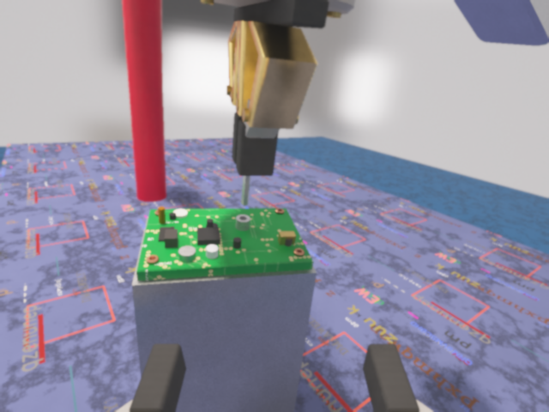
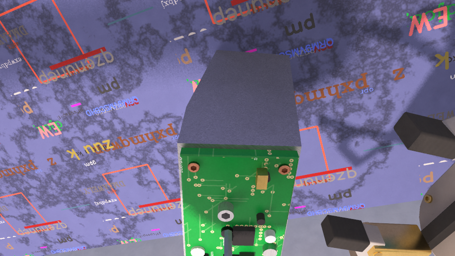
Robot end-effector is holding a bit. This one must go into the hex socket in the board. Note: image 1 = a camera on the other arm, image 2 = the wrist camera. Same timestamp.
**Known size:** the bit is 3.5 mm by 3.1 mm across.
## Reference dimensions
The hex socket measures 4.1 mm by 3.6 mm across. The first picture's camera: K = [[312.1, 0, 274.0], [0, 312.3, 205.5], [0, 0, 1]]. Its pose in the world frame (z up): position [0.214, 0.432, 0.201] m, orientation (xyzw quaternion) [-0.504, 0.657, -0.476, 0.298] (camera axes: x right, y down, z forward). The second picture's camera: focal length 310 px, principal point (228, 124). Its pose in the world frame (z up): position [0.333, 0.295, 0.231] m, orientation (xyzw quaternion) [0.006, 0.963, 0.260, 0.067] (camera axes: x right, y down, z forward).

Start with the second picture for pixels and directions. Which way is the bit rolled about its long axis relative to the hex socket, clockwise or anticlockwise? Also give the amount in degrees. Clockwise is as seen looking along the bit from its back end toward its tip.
Can't tell exactly from this view: probably between 20° clockwise and 13° anticlockwise. A closer look or another angle would help.
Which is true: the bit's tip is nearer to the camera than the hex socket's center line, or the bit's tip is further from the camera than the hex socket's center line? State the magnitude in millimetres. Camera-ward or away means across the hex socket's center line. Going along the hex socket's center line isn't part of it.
0.1 mm further
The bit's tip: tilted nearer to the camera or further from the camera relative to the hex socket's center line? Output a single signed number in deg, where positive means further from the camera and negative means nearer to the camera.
0
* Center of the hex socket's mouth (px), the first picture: (243, 218)
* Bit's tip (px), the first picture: (244, 204)
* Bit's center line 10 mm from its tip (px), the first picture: (246, 185)
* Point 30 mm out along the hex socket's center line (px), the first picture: (247, 161)
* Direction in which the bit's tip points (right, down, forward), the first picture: [-0.12, 0.87, 0.48]
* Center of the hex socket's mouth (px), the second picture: (225, 216)
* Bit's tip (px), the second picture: (228, 231)
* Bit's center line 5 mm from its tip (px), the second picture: (228, 242)
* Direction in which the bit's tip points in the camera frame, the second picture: [0.00, -0.51, 0.86]
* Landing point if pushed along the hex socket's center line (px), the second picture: (228, 216)
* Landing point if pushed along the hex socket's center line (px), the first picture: (243, 219)
